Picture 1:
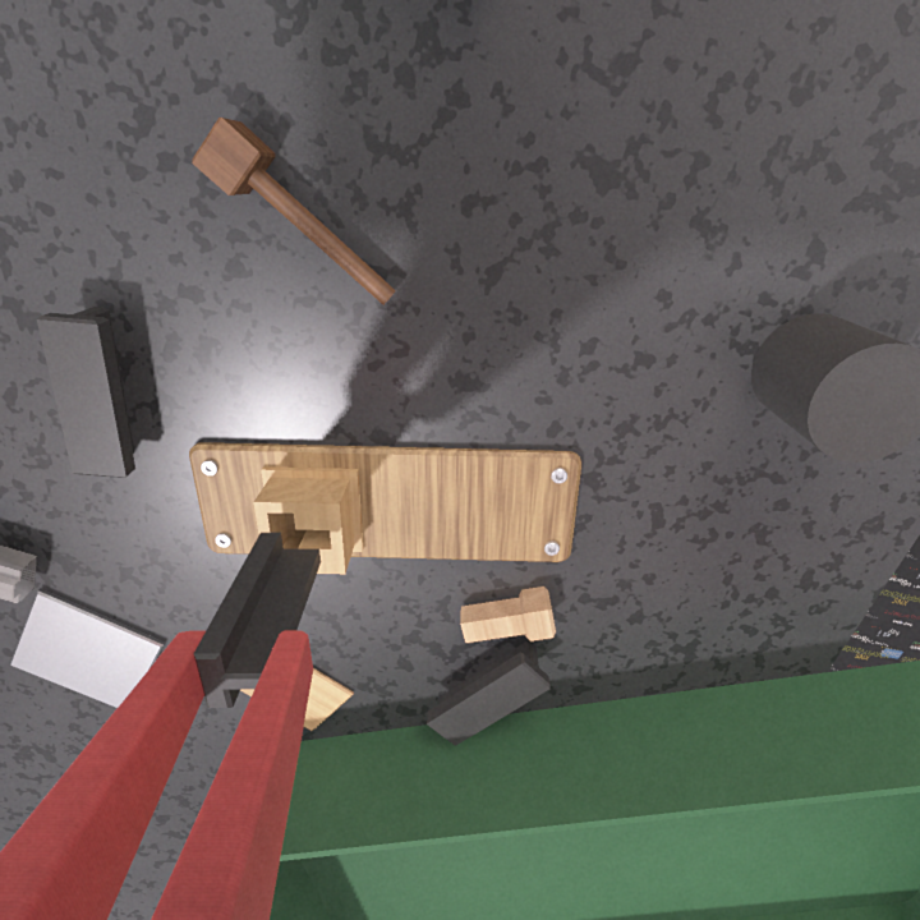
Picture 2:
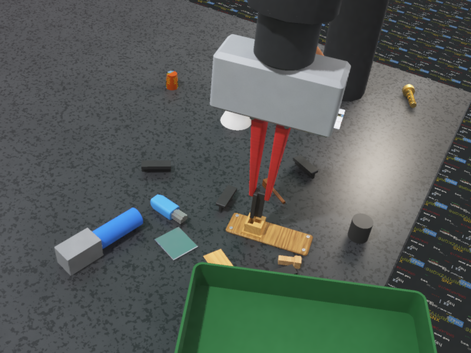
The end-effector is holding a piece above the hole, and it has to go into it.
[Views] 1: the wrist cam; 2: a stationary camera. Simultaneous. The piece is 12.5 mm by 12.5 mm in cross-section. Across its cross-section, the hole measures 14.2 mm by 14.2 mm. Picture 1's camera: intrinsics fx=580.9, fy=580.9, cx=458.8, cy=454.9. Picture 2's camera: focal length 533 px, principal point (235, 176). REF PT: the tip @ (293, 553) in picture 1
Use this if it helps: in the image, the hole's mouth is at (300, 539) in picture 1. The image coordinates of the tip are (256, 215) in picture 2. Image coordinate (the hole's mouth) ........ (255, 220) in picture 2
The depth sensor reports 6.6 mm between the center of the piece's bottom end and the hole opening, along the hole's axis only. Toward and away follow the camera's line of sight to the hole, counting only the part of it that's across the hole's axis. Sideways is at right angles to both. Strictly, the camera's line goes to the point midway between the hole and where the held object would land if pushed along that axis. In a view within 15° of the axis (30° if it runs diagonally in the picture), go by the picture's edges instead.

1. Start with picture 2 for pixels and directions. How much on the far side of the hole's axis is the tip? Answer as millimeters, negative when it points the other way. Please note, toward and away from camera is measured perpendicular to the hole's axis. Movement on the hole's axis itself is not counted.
0.6
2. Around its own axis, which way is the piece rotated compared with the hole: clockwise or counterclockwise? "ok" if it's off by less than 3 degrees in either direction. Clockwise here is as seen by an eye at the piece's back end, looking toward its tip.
ok
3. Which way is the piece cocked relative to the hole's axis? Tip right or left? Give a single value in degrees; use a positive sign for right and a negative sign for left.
-1
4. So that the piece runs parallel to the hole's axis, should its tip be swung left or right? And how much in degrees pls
Right, 1 degree
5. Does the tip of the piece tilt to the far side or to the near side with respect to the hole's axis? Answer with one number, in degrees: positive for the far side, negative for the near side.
0
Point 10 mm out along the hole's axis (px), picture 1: (288, 564)
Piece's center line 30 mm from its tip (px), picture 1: (250, 651)
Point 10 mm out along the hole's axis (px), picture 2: (256, 214)
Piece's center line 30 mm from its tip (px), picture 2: (259, 197)
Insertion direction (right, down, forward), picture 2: [-0.07, 0.75, 0.66]
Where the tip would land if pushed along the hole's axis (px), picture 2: (255, 220)
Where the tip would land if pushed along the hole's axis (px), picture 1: (301, 537)
